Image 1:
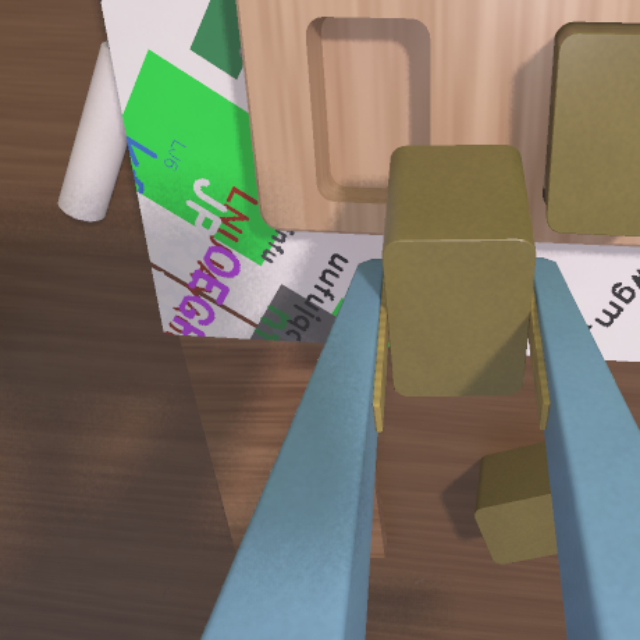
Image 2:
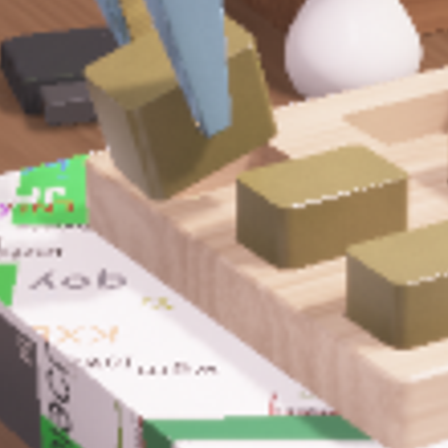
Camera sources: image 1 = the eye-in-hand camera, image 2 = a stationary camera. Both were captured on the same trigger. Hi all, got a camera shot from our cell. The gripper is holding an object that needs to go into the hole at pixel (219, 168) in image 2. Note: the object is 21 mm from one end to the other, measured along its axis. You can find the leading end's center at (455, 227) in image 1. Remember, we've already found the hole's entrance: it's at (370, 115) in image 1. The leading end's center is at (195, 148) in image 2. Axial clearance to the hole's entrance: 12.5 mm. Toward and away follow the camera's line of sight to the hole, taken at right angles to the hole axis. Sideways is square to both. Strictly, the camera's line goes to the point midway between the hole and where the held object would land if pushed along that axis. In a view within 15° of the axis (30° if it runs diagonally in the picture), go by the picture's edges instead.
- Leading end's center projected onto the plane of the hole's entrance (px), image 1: (463, 202)
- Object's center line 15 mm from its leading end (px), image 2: (176, 83)

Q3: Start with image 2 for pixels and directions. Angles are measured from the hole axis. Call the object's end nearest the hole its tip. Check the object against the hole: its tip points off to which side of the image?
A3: Right

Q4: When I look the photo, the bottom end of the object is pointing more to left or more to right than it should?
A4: right
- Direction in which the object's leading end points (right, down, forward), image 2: [0.20, 0.70, 0.69]
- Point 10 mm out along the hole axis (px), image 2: (218, 119)
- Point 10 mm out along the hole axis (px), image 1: (356, 128)

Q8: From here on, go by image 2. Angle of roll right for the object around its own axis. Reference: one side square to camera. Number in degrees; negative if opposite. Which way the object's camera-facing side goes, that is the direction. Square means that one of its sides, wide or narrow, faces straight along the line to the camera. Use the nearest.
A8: +22

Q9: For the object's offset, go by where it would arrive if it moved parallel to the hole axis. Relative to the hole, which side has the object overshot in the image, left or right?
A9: Left

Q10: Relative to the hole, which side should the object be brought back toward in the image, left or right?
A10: Right
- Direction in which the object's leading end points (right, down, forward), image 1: [-0.01, -0.70, 0.71]

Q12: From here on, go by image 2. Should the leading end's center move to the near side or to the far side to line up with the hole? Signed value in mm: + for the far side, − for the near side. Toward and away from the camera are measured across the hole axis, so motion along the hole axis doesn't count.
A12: +19.5
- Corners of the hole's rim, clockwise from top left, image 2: (130, 167), (257, 135), (309, 168), (179, 201)

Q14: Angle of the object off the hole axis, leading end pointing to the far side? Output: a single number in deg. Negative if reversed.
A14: +14

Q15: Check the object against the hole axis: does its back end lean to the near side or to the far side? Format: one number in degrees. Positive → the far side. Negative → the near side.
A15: -14
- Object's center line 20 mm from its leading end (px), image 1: (458, 319)
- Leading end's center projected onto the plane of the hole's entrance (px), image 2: (197, 210)
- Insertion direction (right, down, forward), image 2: [0.01, 0.87, 0.49]
